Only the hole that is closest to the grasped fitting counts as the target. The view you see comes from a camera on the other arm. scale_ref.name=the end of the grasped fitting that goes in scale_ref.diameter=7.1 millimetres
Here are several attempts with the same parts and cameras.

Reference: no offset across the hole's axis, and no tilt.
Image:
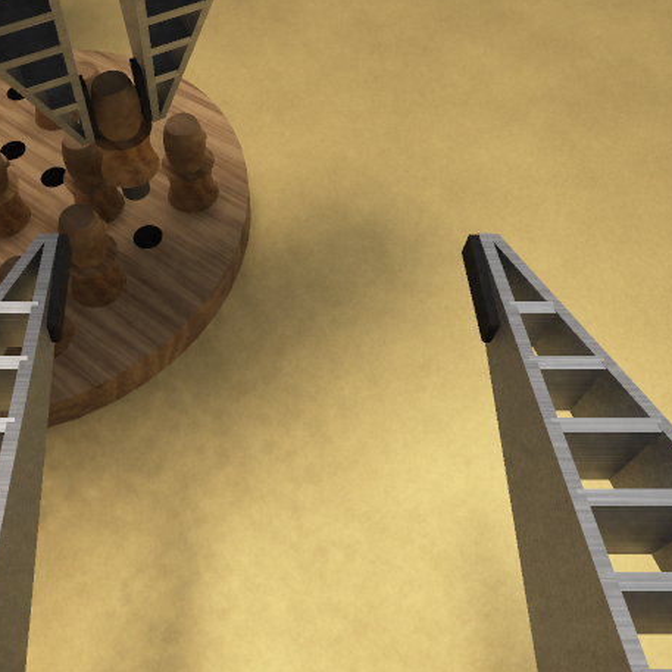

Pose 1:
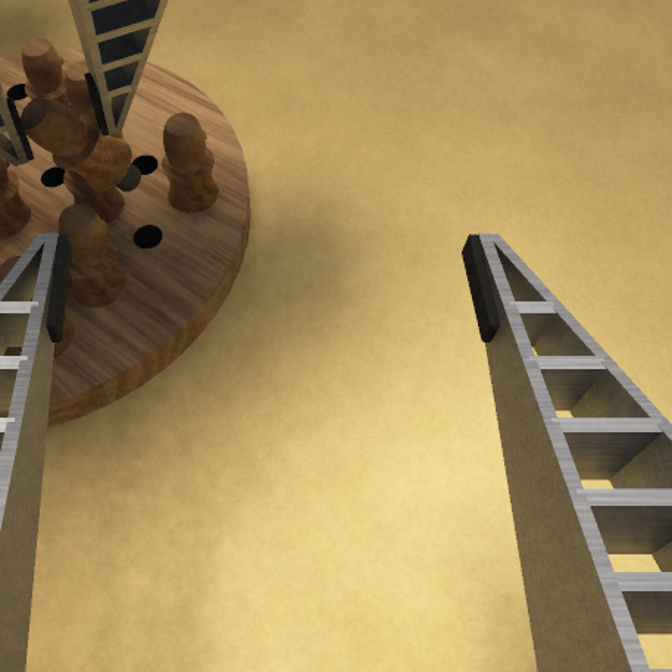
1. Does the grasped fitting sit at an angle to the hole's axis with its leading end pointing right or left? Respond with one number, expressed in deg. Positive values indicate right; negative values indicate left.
29
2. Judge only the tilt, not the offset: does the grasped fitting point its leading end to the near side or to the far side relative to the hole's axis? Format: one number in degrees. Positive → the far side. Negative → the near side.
5

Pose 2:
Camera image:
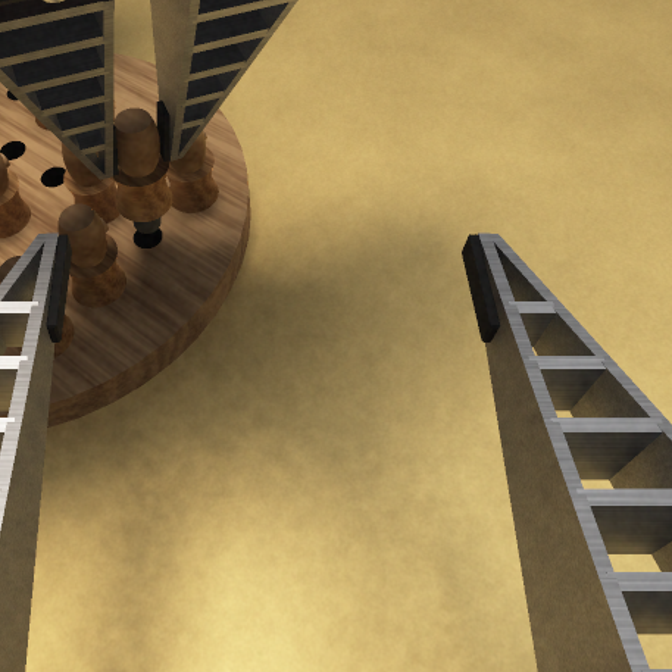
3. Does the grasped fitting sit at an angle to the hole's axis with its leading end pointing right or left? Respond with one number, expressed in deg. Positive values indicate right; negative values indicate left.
-3

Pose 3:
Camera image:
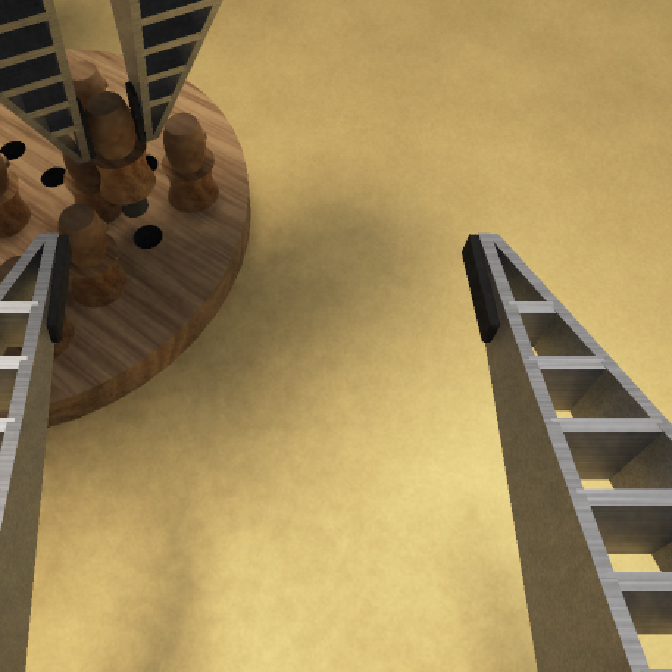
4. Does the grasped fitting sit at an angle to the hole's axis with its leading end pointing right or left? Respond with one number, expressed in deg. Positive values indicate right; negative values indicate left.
2
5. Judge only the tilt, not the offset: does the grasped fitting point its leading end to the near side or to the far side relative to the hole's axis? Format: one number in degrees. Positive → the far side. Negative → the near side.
-3

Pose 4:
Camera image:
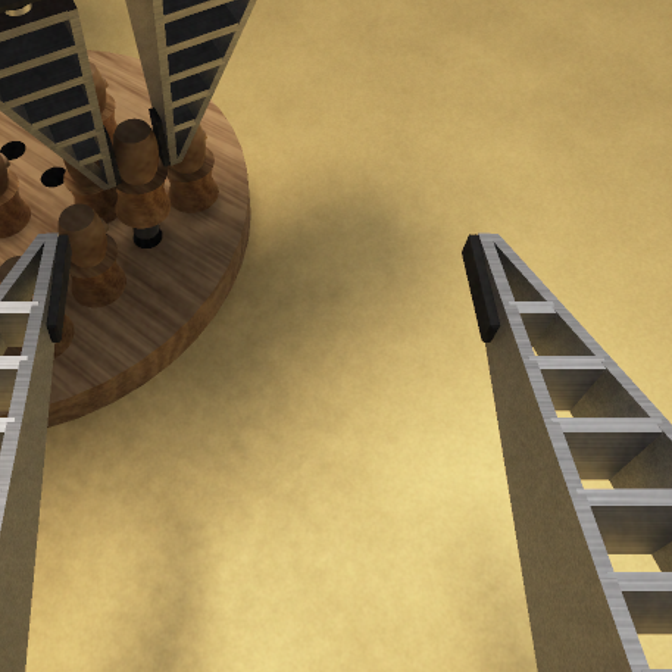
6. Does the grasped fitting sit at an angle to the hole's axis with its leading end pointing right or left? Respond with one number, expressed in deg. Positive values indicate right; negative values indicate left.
-4

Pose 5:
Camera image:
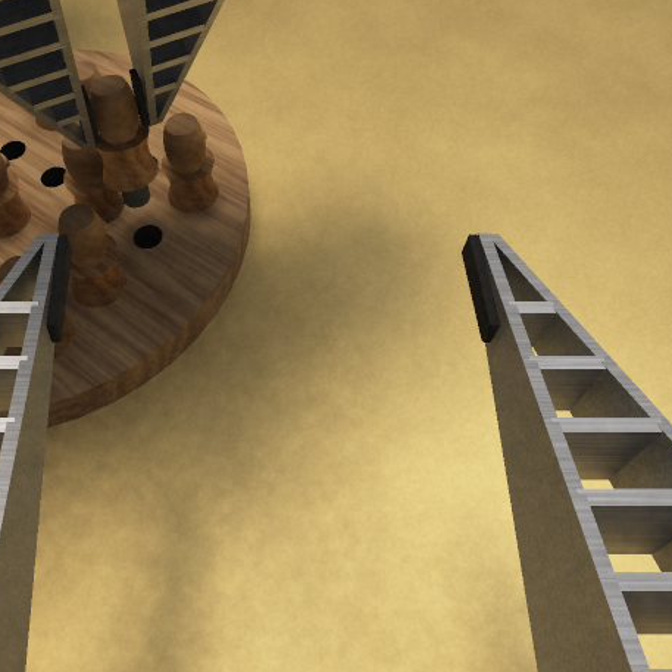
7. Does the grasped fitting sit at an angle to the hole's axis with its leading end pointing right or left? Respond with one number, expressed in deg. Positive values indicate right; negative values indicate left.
0
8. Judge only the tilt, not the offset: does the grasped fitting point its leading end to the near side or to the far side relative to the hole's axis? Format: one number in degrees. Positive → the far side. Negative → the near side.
-7
